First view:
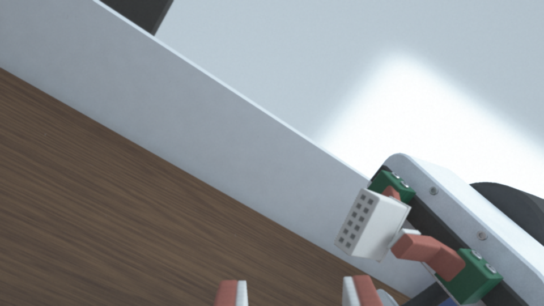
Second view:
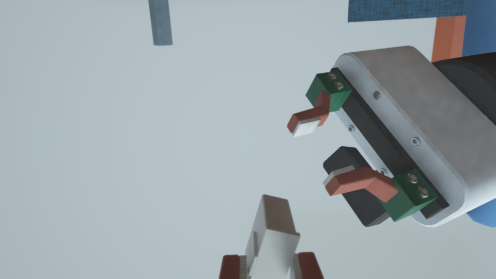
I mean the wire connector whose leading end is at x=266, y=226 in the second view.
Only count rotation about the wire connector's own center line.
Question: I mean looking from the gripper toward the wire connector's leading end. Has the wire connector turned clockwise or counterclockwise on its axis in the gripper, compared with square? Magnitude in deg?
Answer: clockwise, 17°
